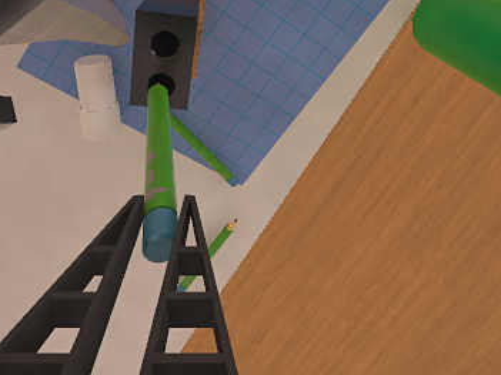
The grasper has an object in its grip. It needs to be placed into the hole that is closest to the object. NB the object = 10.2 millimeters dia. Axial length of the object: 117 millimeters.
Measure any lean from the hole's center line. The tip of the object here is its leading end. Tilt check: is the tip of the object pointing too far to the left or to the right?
left
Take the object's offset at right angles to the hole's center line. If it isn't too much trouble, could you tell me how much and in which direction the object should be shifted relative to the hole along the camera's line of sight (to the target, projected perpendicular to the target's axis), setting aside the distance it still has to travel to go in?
2.8 mm away from the camera
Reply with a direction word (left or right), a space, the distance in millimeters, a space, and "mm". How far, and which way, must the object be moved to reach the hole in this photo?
right 2.2 mm
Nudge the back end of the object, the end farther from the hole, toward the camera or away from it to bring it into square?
Away from it
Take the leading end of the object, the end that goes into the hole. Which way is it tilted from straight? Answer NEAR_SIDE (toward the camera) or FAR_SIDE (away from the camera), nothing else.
FAR_SIDE
